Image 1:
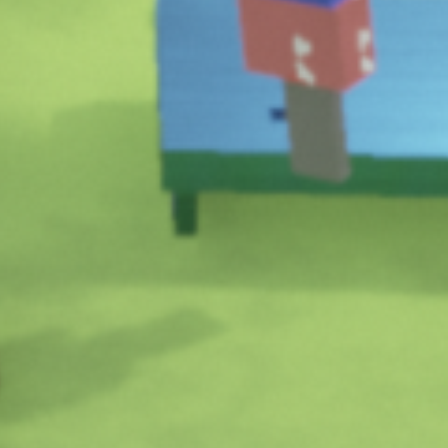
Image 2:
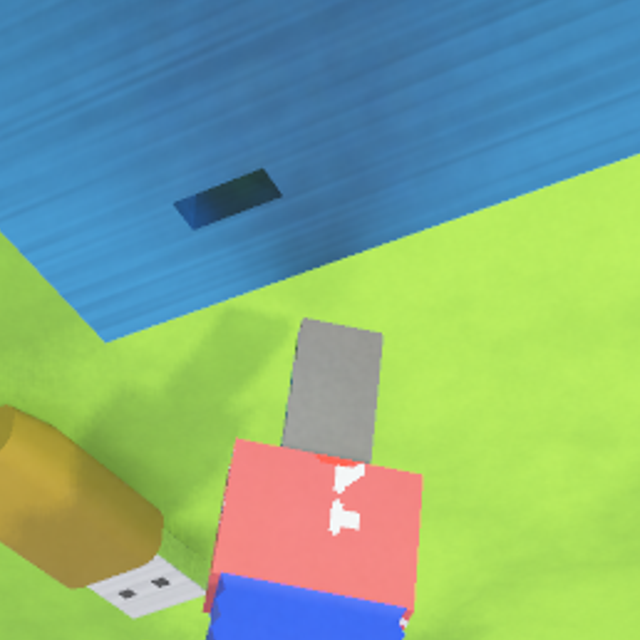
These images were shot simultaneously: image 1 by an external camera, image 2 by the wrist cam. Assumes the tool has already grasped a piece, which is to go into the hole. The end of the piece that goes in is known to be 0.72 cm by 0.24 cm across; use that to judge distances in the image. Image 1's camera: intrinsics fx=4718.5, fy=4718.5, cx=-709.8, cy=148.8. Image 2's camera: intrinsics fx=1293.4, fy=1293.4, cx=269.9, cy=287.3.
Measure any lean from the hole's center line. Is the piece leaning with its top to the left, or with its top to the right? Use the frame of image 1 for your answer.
Top to the left
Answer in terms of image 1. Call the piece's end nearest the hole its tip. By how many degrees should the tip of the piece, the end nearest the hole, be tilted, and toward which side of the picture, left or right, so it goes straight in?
8° to the left
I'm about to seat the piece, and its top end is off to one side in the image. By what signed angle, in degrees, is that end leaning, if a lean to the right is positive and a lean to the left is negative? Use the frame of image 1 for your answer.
-8°
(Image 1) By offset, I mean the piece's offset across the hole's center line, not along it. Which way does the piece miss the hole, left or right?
right
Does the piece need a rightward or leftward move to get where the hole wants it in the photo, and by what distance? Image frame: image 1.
Leftward, 3 mm
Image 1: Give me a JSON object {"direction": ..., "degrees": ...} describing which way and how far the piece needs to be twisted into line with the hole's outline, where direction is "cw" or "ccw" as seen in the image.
{"direction": "ccw", "degrees": 36}
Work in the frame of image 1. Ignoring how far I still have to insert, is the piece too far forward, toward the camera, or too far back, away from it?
It's too far forward.
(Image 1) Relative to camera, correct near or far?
Far
